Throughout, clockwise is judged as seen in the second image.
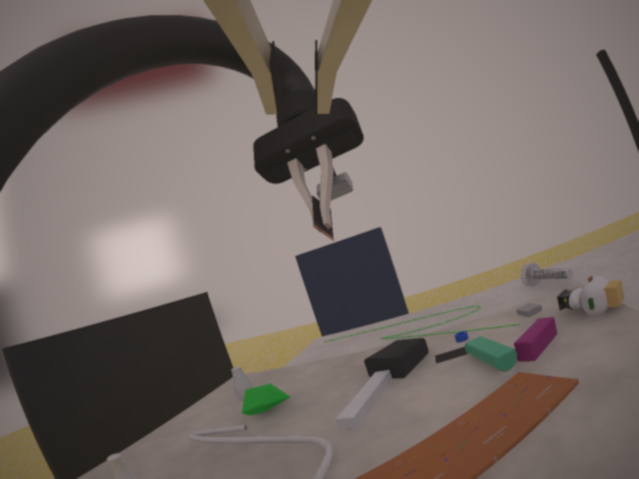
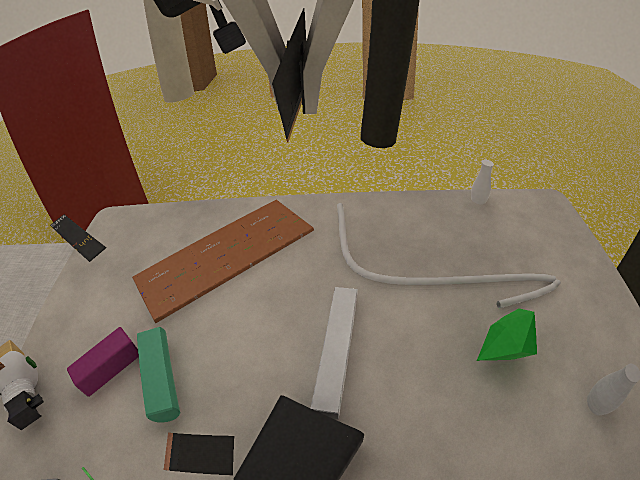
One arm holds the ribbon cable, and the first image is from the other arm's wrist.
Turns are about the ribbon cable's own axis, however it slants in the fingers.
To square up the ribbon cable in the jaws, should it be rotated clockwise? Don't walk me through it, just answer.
no
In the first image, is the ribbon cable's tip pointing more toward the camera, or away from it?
toward
